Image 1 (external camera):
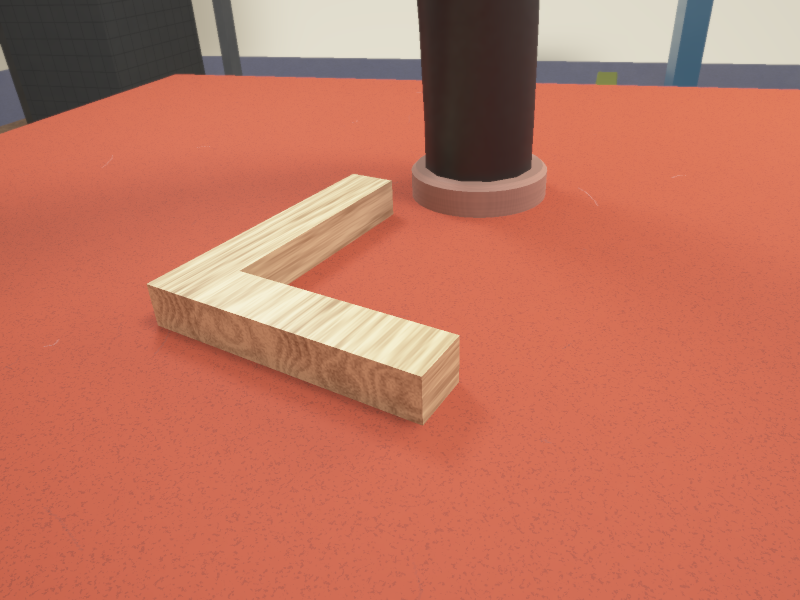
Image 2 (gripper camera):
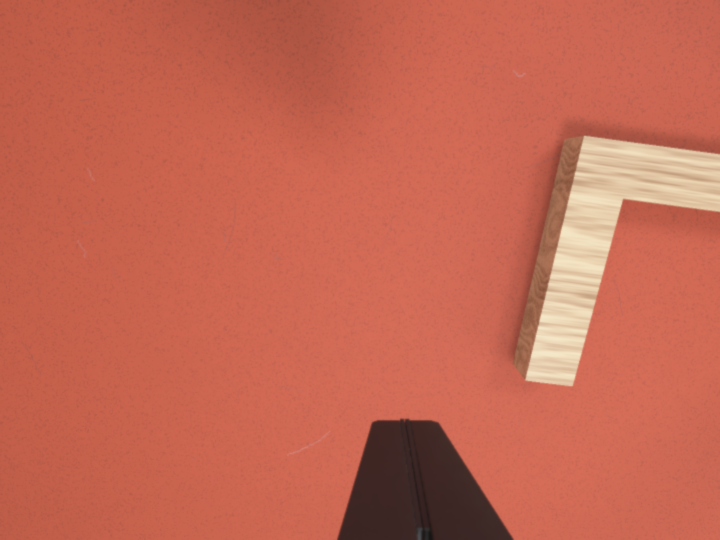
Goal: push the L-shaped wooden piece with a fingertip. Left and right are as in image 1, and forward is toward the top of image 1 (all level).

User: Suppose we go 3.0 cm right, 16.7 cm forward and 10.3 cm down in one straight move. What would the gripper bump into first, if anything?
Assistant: Nothing
